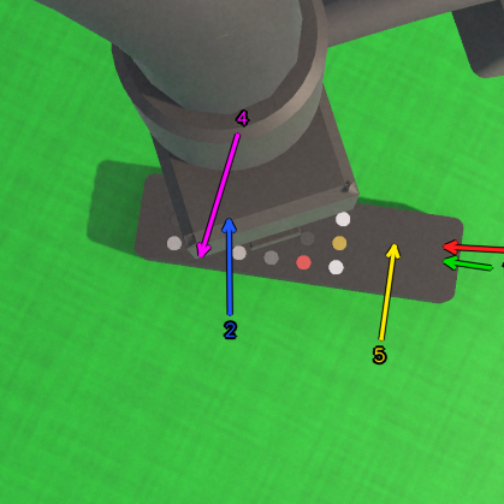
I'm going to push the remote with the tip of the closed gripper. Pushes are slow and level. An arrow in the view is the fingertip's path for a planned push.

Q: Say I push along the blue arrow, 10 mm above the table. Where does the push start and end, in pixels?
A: From (229, 313) to (228, 221)

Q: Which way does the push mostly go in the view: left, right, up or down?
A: up

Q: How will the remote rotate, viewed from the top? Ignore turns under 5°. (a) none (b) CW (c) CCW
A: b
